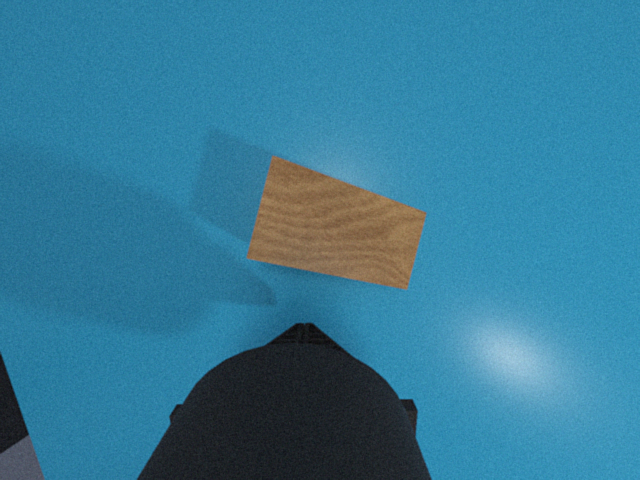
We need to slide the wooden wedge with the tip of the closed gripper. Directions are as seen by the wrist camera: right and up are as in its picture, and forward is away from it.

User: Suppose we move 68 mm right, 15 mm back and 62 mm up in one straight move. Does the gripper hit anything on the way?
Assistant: No.

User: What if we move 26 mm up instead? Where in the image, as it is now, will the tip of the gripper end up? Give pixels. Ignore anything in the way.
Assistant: [304, 287]

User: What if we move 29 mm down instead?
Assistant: [304, 376]

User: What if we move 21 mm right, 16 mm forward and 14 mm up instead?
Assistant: [337, 301]

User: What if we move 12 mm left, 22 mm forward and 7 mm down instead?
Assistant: [289, 329]
